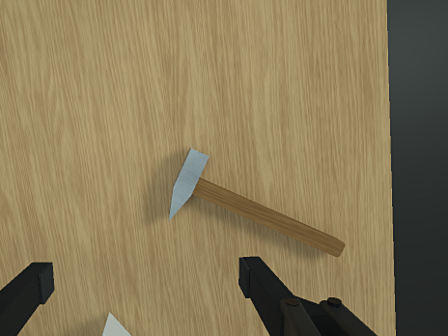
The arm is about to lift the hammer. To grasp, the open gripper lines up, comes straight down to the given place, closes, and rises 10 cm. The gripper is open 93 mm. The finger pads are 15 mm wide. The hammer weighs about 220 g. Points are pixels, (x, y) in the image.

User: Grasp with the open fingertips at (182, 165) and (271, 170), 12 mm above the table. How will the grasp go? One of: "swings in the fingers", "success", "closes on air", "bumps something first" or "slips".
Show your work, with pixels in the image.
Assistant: Way in: a finger hits the hammer at (182, 173).
Answer: bumps something first
